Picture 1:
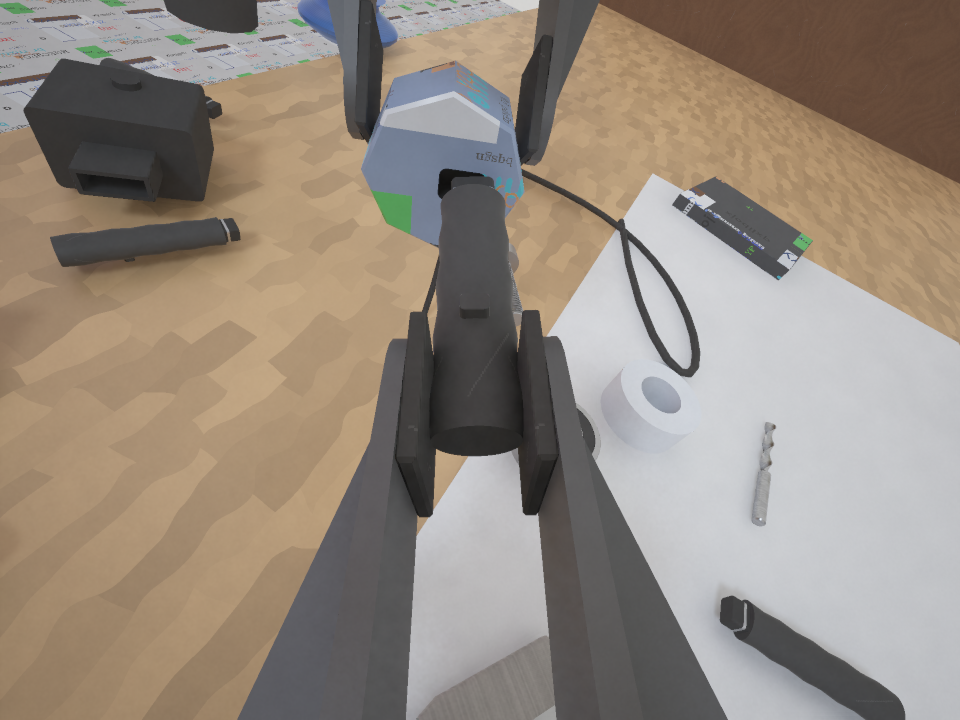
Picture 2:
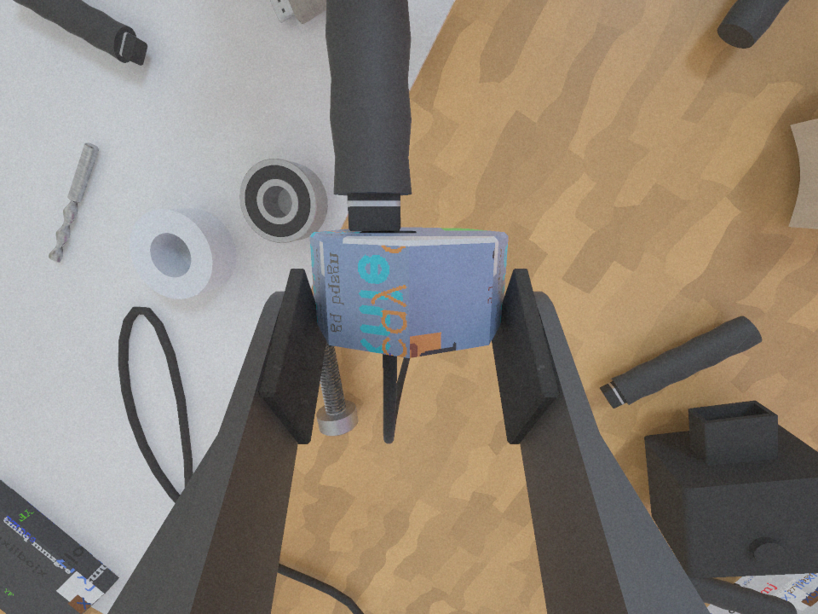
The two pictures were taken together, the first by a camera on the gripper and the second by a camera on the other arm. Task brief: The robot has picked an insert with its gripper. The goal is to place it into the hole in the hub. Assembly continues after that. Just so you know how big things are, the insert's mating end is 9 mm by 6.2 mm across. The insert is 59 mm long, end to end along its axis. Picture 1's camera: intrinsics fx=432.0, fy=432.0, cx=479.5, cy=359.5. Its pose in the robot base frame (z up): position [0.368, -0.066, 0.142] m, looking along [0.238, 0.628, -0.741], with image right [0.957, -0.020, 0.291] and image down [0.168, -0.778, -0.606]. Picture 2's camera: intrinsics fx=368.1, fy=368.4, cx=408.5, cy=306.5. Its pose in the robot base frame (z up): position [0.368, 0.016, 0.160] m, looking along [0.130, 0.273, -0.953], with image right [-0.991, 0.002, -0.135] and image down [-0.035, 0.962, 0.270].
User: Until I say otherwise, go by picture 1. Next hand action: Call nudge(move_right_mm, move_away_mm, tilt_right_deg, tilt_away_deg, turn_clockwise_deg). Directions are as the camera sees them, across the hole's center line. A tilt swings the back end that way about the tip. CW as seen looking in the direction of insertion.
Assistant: nudge(-2.5, -0.4, 0, -2, 9)
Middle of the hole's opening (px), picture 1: [461, 186]
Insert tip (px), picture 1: [472, 189]
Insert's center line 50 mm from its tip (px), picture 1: [475, 383]
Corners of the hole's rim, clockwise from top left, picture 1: [439, 167], [487, 174], [481, 204], [436, 198]
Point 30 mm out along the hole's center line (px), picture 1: [459, 280]
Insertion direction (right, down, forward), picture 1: [-0.02, -0.78, 0.62]
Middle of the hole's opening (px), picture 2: [388, 232]
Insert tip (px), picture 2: [374, 230]
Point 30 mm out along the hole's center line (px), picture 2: [385, 36]
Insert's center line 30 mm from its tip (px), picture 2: [368, 37]
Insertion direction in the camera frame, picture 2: [0.00, 0.97, 0.26]
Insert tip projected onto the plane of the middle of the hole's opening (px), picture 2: [374, 232]
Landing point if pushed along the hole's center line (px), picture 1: [472, 188]
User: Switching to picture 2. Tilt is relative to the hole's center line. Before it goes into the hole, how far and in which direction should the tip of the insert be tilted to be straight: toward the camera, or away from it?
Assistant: 2° away from the camera
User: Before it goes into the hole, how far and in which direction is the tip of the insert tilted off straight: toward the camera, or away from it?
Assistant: 2° toward the camera
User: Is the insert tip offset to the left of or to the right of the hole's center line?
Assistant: Left
